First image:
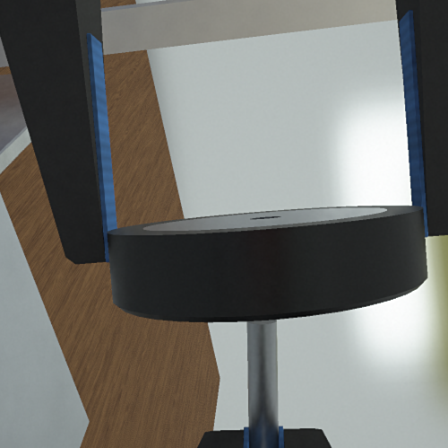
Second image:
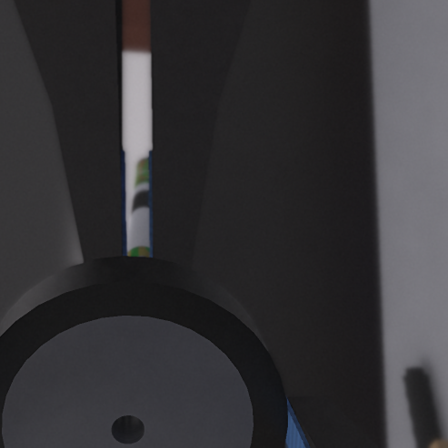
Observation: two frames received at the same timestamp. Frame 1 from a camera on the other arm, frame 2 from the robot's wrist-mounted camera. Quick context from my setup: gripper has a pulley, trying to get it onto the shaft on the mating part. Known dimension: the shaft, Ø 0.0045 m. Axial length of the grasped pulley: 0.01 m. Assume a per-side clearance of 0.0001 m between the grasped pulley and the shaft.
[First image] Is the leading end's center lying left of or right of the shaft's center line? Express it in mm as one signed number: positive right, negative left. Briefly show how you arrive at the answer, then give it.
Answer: Leading end at [270, 286], shaft at [261, 320]
Gap along the axis ≈ 5.1 mm
Pushed straight on, it lands at [271, 319]
Its miss has a component of 9.2 px right
Scale that way ≈ 6.68 px/mm
Offset = 9.2 / 6.68 = 1.4 mm
Answer: 1.4
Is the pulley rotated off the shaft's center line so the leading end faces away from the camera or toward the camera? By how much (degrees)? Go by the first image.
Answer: 0°
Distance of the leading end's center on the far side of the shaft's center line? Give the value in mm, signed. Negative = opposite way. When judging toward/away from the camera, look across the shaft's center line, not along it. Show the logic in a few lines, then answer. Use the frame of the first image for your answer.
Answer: The first image: leading end at [270, 286], shaft at [261, 320]
The second image: leading end at [126, 388], shaft at [136, 368]
Let g be the gap along the axis, d the offset away from the first image's camera, and s the offset to the right in the first image
s ≈ 1.4 mm
In the first image it looks 5.1 mm out along the axis: 0.98 g + 0.22 d = 5.1
In the second image it looks 3.2 mm out along the axis: 0.53 g + 0.85 d + 0.05 s = 3.2
Solving: g = 5.1 mm, d = 0.5 mm
Answer: 0.5
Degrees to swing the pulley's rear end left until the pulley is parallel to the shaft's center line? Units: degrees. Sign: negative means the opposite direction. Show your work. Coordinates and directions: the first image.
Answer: Leading end at [270, 286]
10 mm back along its center line: [265, 219]
If it were straight, that would be at [269, 219]
The difference has a component of 4.1 px left
At about 6.69 px/mm, that's 4.1 / 6.69 = 0.6 mm
Its rear end leans asin(0.6 / 10) = 3° that way, so its leading end points right
Answer: -3
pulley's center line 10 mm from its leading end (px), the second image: [127, 428]
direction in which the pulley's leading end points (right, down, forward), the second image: [-0.02, -0.27, 0.96]
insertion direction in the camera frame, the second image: [0.04, -0.27, 0.96]
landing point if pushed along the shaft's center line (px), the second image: [128, 371]
